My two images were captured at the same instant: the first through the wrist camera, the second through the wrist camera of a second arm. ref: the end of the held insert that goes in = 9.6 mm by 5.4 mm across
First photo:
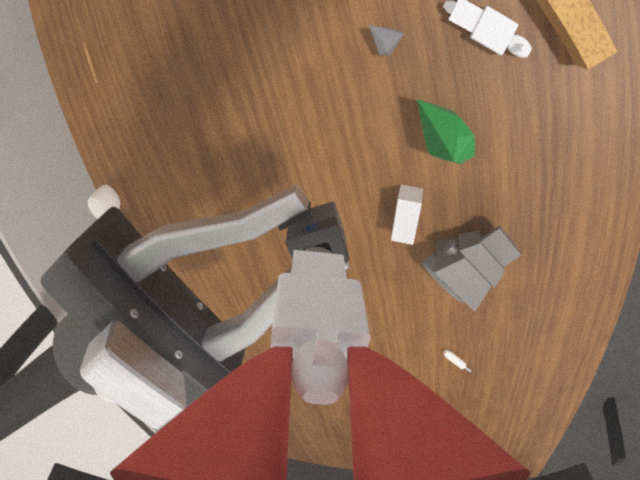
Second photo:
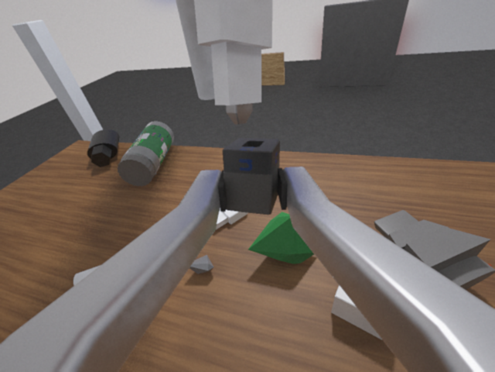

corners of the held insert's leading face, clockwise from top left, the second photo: (233, 124), (241, 122), (246, 123), (238, 124)
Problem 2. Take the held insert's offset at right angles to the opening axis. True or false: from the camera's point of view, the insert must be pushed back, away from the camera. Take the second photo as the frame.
False
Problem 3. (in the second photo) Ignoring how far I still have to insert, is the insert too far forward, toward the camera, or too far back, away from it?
It's too far back.
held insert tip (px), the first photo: (317, 249)
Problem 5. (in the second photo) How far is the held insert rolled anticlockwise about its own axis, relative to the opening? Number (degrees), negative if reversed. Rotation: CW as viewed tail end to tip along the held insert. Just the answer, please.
-25
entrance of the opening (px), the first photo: (317, 252)
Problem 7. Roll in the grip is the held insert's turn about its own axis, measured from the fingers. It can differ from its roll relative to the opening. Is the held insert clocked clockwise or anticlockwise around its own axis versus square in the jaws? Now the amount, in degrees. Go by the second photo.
8° clockwise
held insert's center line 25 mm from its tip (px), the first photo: (318, 291)
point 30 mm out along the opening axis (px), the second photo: (251, 55)
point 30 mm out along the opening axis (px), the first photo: (319, 299)
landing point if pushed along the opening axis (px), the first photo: (317, 240)
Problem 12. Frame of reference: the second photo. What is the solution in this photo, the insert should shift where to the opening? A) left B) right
B
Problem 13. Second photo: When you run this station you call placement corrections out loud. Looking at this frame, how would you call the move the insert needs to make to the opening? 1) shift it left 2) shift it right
2
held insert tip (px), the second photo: (240, 123)
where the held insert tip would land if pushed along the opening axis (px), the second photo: (240, 142)
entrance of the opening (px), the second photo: (253, 143)
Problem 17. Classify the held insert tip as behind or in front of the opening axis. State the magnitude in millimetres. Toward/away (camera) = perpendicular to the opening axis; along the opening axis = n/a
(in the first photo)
5.6 mm in front
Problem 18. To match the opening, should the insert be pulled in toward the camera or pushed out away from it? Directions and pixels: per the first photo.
Pushed out
